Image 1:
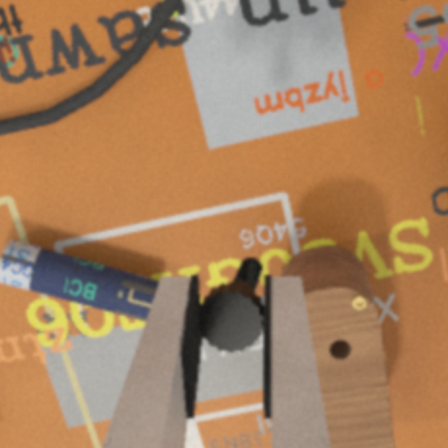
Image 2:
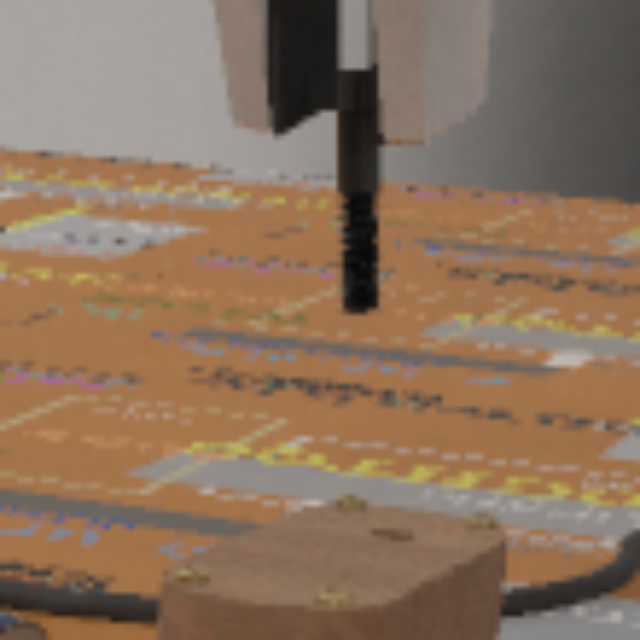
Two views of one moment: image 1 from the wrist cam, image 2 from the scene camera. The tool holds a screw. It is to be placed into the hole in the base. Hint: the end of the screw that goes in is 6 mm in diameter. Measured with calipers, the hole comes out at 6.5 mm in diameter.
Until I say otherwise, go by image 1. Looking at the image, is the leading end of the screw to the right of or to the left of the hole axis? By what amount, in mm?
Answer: 22.3 mm left
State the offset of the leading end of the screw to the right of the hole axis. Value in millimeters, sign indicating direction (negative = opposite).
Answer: -22.3
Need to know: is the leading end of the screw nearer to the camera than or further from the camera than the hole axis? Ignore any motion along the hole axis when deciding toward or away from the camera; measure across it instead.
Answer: Nearer
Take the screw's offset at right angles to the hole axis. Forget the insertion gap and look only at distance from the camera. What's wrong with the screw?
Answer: Too close to the camera.
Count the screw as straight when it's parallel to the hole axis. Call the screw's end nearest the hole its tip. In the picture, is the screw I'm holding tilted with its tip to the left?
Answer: No
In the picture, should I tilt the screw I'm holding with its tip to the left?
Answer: Yes
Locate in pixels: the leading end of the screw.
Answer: (251, 267)
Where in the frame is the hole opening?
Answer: (340, 349)
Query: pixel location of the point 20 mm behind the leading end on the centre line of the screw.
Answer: (239, 297)
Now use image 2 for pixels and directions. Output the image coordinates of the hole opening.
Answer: (393, 535)
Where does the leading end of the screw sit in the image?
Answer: (360, 311)
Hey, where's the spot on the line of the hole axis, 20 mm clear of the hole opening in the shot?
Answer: (408, 386)
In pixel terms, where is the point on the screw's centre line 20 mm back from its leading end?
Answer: (359, 171)
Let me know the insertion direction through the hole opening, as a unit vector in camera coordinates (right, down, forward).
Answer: [-0.03, 0.97, 0.23]
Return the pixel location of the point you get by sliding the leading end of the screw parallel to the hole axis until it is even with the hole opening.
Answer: (345, 473)
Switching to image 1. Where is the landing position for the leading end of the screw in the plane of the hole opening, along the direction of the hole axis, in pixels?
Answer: (253, 238)
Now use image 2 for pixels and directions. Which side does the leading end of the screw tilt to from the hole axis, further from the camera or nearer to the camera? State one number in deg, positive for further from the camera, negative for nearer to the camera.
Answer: -3
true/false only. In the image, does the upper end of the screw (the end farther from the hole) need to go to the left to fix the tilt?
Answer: false
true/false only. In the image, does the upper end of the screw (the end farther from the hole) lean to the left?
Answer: true
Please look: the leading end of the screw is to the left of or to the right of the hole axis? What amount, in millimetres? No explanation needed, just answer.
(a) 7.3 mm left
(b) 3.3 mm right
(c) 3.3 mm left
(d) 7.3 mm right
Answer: a
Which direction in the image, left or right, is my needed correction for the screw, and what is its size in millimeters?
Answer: Right, 7.3 mm
